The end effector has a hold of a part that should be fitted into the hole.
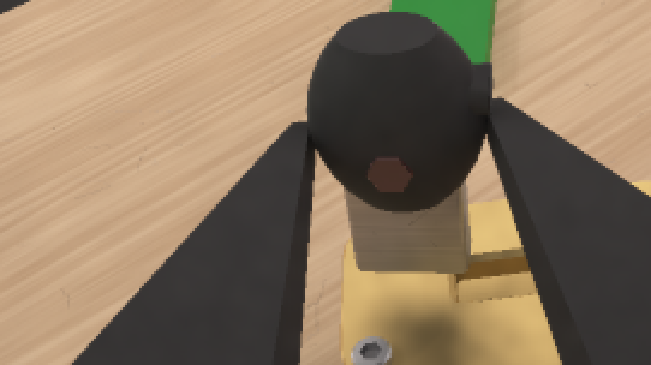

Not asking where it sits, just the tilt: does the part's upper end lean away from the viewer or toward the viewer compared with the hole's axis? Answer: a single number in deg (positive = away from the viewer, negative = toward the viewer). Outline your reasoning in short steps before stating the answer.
If it were straight, the part would be seen about 45° from end-on
It's seen about 48° from end-on
Its upper end leans 48 - 45 = 3° away from the viewer, so its bottom points toward the viewer
So: 3

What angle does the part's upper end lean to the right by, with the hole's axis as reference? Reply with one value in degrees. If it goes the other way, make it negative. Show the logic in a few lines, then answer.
Bottom at (414, 256)
30 mm back along its center line: (395, 105)
If it were straight, that would be at (382, 113)
The difference has a component of 14.1 px to the right
At about 6.67 px/mm, that's 14.1 / 6.67 = 2.1 mm
Its upper end leans asin(2.1 / 30) = 4° that way, so its bottom points to the left
So: 4

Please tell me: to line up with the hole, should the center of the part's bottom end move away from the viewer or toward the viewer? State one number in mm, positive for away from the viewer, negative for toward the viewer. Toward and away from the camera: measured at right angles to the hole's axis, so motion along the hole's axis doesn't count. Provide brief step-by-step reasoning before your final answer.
Bottom at (414, 256), hole at (511, 272)
Gap along the axis ≈ 7.8 mm
Pushed straight in, it lands at (422, 289)
Its miss has a component of 1.3 px toward the viewer
Scale that way ≈ 4.51 px/mm
Offset = 1.3 / 4.51 = 0.3 mm
So: 0.3

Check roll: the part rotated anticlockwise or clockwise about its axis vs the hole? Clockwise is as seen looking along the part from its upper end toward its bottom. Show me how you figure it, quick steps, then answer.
Across its bottom, its midline runs from (362, 255) to (468, 257)
Matched to the hole, that would run from (361, 260) to (467, 252)
So it's rolled about 8° clockwise
So: Clockwise

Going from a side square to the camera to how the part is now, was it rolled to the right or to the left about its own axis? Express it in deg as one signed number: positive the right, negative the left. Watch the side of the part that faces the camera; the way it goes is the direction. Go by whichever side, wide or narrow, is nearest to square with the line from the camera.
-11

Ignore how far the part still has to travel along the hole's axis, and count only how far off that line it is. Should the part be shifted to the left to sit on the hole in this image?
No

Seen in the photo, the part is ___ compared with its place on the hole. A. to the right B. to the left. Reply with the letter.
B

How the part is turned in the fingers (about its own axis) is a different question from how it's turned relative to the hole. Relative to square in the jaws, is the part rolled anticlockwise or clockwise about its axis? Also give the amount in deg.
Clockwise, 11°

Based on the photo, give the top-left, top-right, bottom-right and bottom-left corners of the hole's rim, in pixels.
(452, 260), (564, 246), (572, 285), (456, 299)

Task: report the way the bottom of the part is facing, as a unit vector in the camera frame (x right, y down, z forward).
[0.13, 0.87, 0.48]

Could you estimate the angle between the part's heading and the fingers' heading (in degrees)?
74°

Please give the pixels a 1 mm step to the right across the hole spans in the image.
6.0
